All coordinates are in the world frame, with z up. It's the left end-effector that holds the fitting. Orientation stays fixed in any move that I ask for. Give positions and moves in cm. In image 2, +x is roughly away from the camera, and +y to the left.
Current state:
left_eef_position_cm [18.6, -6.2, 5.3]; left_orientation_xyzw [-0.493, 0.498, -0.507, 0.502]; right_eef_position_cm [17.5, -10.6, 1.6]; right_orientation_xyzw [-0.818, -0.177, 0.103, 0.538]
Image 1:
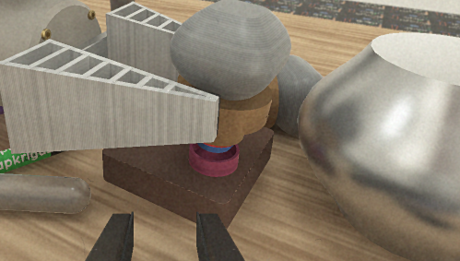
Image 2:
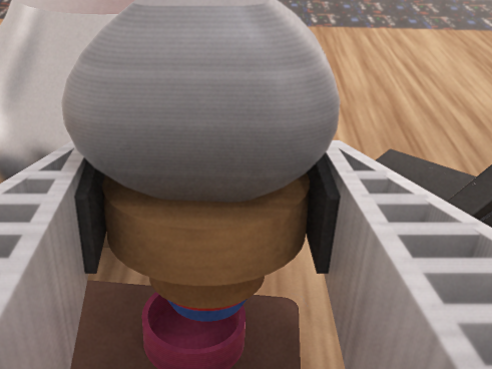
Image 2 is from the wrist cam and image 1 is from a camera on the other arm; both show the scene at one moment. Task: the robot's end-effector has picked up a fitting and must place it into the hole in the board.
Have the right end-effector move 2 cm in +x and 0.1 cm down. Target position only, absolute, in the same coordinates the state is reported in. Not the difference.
[19.5, -10.6, 1.5]
